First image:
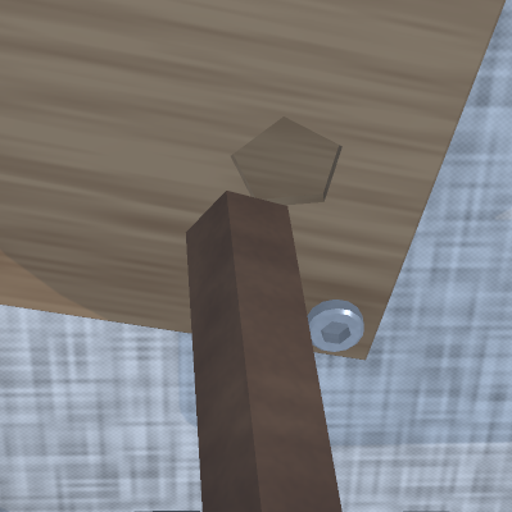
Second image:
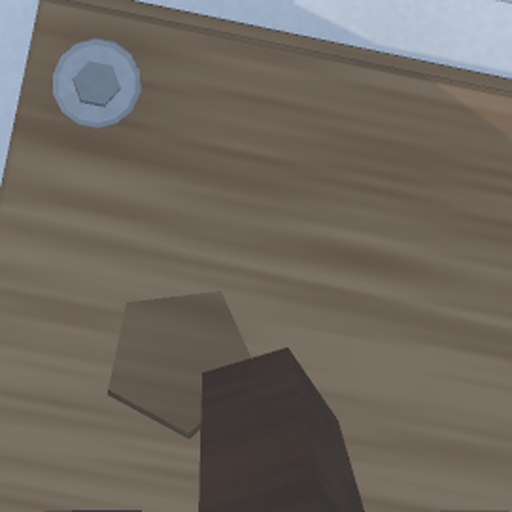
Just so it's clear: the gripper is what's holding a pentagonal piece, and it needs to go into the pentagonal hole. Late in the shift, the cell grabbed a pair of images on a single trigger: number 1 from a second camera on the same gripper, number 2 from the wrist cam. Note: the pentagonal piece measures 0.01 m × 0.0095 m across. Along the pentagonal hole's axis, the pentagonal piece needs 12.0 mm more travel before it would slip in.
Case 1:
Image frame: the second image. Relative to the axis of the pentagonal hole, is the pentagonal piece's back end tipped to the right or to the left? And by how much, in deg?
2° left

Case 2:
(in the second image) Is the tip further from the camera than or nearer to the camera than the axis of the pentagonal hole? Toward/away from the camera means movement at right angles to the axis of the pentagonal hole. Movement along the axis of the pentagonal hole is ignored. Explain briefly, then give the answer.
The second image: tip at (262, 416), pentagonal hole at (180, 360)
The first image: tip at (240, 227), pentagonal hole at (287, 166)
Let g be the gap along the axis, d the offset away from the second image's camera, and s the offset to the right in the second image
s ≈ 5.0 mm
In the second image it looks 4.6 mm out along the axis: 0.26 g + 0.96 d - 0.07 s = 4.6
In the first image it looks 5.4 mm out along the axis: 0.55 g - 0.83 d + 0.06 s = 5.4
Solving: g = 12.1 mm, d = 1.9 mm
So: Further

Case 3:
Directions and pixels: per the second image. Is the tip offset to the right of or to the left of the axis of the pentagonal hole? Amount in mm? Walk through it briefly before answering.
Tip at (262, 416), pentagonal hole at (180, 360)
Gap along the axis ≈ 12.0 mm
Pushed straight in, it lands at (249, 369)
Its miss has a component of 65.1 px to the right
Scale that way ≈ 13.07 px/mm
Offset = 65.1 / 13.07 = 5.0 mm
So: 5.0 mm right

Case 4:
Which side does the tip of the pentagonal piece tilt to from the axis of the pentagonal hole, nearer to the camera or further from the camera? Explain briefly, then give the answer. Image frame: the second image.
If it were straight, the pentagonal piece would be seen about 18° from end-on
It's seen about 15° from end-on
Its back end leans 18 - 15 = 3° nearer to the camera, so its tip points further from the camera
So: Further

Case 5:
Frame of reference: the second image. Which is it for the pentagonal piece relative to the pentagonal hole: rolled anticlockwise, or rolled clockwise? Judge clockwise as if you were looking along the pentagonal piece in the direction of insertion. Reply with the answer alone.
Anticlockwise
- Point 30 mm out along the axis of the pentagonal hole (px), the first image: (308, 363)
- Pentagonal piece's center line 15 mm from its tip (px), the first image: (253, 338)
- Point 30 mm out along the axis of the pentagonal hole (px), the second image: (199, 497)
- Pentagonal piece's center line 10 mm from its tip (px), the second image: (266, 456)
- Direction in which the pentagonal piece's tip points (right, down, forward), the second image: [-0.03, -0.01, 1.00]
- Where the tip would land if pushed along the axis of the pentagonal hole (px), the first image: (237, 159)

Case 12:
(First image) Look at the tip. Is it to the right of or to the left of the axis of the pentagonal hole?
Left

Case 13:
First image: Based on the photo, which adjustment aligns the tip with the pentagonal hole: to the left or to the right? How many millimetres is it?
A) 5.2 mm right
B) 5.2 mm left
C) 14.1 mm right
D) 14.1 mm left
A
